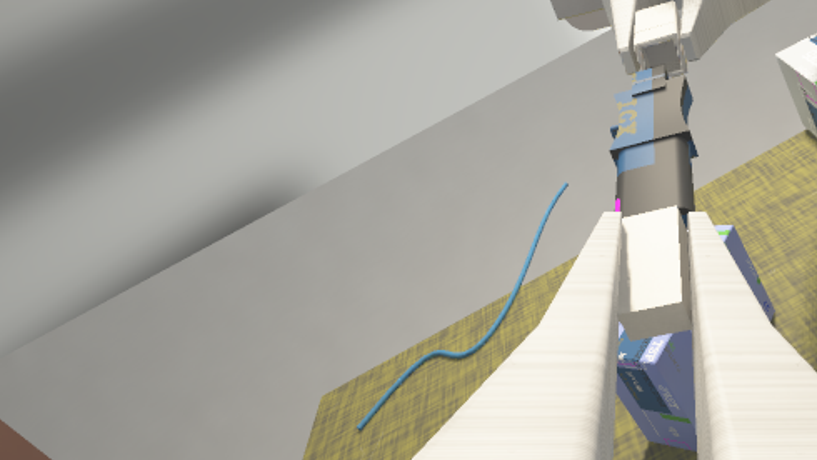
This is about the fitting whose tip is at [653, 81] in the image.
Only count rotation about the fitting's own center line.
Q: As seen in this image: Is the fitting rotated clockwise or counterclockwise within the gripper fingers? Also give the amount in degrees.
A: Counterclockwise, 17°
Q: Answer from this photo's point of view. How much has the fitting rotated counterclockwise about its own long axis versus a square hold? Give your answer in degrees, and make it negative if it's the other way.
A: 17
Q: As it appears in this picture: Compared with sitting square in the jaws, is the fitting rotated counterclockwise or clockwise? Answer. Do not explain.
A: Counterclockwise
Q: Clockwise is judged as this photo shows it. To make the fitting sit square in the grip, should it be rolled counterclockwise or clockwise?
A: Clockwise
